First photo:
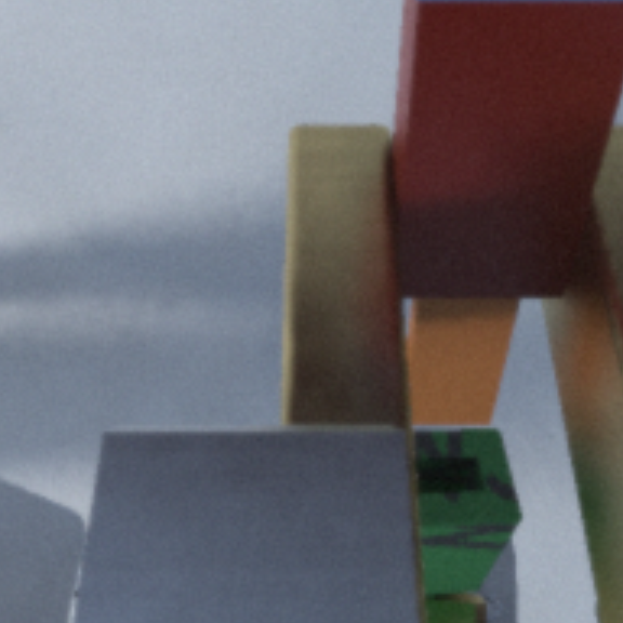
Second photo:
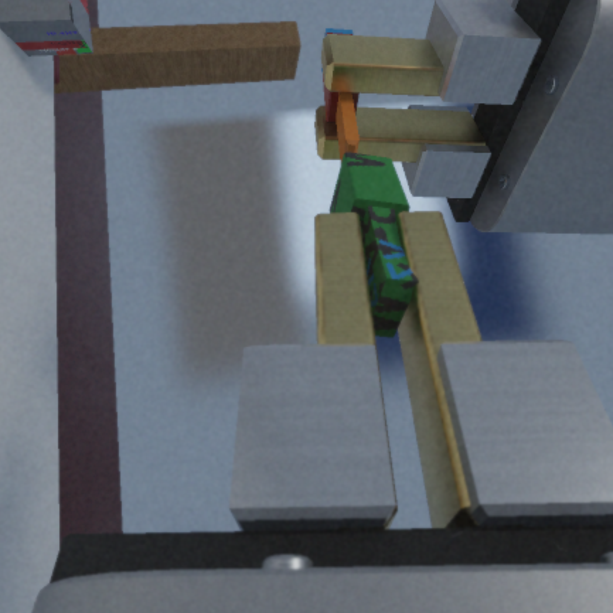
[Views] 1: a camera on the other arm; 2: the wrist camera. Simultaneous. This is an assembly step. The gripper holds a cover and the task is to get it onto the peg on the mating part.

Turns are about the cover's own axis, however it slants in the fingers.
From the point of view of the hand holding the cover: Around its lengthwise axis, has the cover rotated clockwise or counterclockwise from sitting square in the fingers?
clockwise
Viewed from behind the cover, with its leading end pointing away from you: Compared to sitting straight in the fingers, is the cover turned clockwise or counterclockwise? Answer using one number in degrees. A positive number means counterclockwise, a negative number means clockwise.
-11
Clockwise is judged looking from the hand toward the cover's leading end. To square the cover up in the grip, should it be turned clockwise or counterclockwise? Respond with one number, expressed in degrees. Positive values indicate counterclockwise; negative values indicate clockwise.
11
